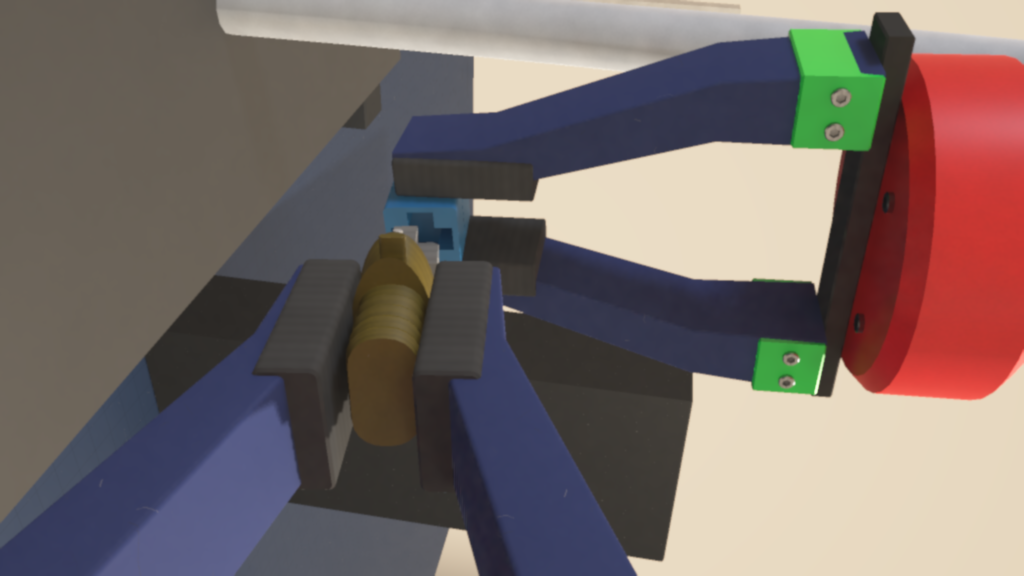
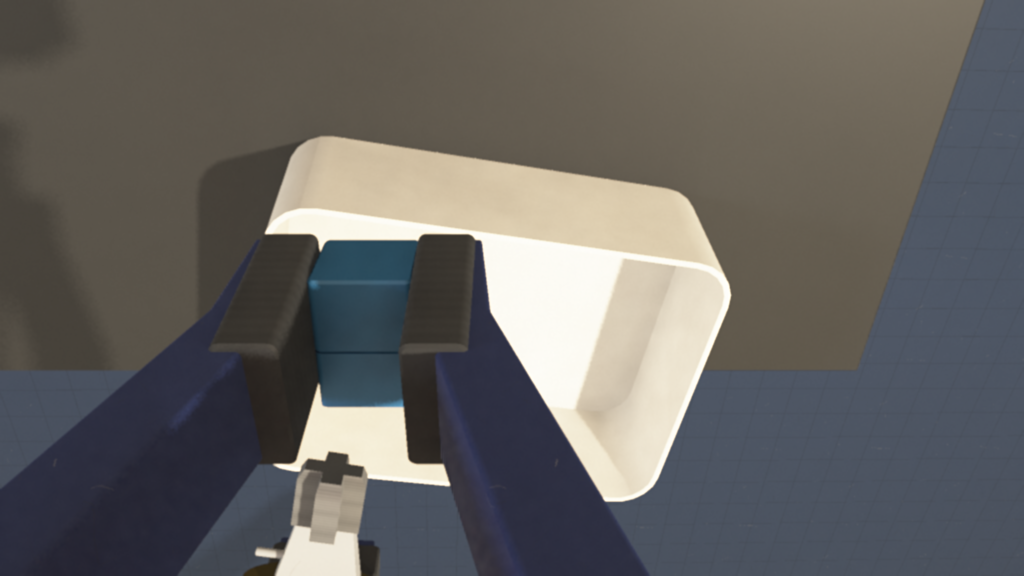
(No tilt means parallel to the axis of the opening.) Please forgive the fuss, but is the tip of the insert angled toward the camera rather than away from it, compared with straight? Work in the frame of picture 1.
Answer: No
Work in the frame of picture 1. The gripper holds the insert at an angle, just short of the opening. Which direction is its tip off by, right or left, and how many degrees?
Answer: Left, 2.4 degrees
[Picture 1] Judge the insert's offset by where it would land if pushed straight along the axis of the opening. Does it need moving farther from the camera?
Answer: Yes.
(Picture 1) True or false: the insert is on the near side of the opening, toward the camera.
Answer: True
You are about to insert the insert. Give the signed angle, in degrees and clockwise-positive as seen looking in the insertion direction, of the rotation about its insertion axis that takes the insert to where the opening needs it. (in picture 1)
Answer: -2.2°
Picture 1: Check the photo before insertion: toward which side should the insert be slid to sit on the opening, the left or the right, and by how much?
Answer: The right, 2.6 mm
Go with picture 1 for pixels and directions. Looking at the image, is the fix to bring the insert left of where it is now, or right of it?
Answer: The fix is to bring it right.
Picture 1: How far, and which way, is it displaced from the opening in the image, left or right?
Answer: 2.6 mm left
